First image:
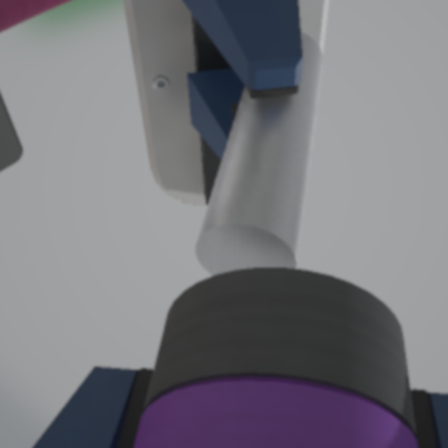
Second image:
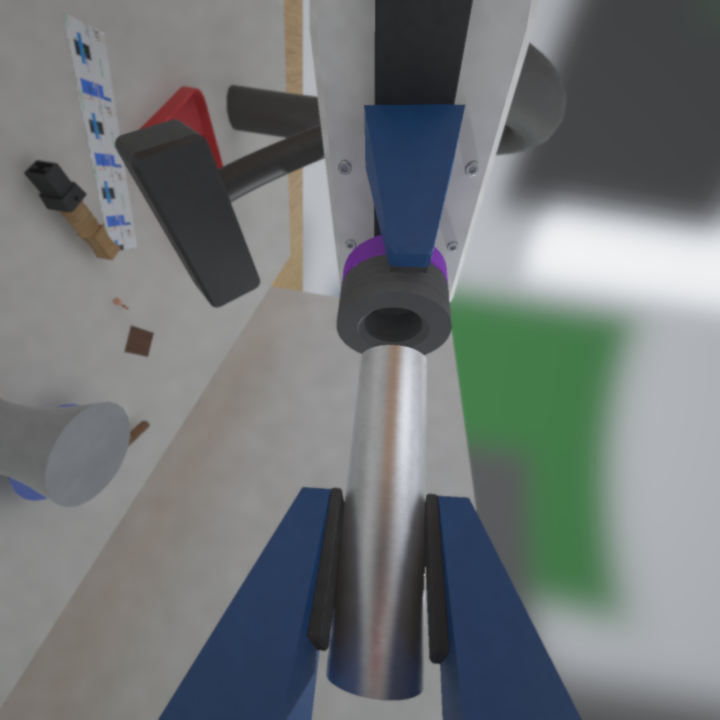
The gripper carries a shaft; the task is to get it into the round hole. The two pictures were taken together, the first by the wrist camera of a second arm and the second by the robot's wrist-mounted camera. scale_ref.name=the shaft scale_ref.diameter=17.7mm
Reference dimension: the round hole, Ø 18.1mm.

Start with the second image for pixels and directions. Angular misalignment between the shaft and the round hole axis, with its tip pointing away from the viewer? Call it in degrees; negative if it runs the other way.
-4

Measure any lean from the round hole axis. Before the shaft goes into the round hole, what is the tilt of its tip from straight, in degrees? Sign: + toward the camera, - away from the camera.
+4°
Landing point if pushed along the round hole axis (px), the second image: (394, 316)

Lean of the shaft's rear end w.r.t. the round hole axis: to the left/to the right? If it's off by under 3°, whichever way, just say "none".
none

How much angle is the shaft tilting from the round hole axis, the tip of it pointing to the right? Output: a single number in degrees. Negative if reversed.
+2
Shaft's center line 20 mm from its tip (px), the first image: (262, 178)
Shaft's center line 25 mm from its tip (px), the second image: (387, 456)
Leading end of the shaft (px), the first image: (245, 258)
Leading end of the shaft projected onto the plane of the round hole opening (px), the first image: (234, 337)
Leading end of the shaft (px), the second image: (393, 361)
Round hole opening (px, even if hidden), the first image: (281, 341)
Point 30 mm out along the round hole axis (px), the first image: (290, 200)
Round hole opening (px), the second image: (392, 330)

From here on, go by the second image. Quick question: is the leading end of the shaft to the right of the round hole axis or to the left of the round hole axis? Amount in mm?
0.3 mm right

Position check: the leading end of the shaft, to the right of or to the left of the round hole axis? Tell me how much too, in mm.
0.3 mm right

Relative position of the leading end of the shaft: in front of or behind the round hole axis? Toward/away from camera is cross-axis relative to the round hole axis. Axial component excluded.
In front
